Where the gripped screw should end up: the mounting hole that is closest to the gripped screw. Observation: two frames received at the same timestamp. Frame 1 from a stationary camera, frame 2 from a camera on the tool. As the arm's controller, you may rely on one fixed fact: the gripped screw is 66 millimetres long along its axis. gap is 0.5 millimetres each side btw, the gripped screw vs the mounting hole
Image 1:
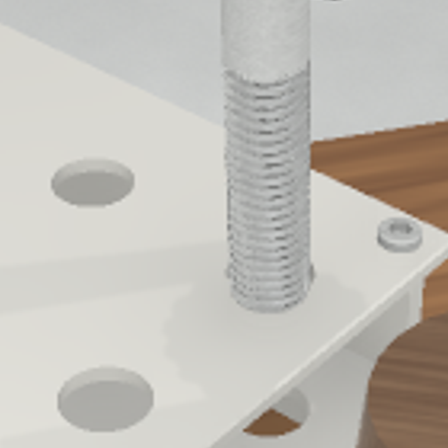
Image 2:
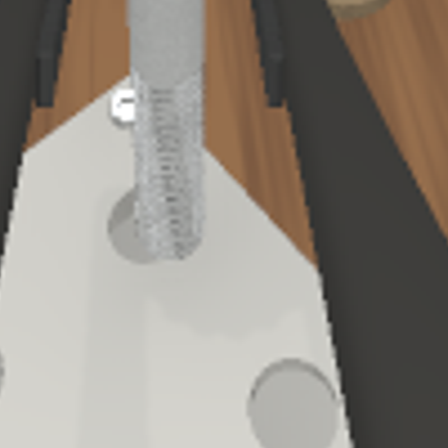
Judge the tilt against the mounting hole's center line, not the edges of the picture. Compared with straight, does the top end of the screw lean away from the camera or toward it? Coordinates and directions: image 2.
toward

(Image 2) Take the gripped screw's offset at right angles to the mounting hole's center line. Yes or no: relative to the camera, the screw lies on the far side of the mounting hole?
No

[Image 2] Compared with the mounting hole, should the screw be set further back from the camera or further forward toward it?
Further back

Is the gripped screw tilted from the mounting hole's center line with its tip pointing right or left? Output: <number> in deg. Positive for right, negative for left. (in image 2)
-3
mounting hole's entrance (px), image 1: (270, 272)
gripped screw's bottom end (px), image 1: (269, 288)
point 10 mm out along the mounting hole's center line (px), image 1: (271, 208)
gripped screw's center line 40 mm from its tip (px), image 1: (265, 18)
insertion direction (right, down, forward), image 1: [-0.03, 0.79, 0.61]
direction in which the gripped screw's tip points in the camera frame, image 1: [0.00, 0.74, 0.67]
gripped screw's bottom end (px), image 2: (170, 226)
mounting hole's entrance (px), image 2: (146, 223)
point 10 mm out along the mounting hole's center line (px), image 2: (140, 175)
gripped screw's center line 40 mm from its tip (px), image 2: (166, 26)
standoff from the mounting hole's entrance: 0.5 mm
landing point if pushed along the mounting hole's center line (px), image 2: (170, 228)
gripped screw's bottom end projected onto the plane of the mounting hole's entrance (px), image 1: (269, 291)
